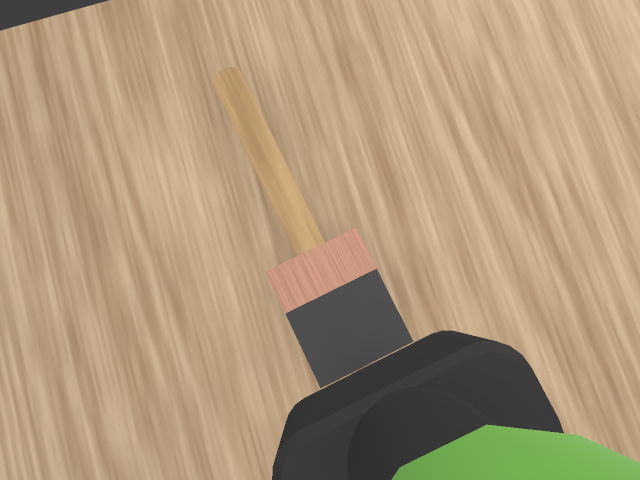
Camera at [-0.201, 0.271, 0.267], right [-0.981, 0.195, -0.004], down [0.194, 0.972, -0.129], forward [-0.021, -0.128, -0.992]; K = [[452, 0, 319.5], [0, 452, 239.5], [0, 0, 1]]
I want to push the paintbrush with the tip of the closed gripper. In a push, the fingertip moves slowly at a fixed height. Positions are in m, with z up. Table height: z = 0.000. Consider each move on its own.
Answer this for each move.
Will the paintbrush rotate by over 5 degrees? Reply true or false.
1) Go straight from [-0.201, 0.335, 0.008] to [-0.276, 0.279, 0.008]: true
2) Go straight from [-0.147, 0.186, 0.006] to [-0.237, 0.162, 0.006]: true
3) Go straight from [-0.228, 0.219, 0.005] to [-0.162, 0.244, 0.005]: true
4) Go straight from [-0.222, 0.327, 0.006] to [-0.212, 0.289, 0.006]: false
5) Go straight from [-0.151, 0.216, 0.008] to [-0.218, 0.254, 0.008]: false
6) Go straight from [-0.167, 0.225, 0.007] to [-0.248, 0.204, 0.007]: true
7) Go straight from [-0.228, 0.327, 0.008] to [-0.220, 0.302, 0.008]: false
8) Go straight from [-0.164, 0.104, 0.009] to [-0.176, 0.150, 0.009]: false
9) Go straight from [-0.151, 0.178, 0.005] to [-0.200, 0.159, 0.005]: true
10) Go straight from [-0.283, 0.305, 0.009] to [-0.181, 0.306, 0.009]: true
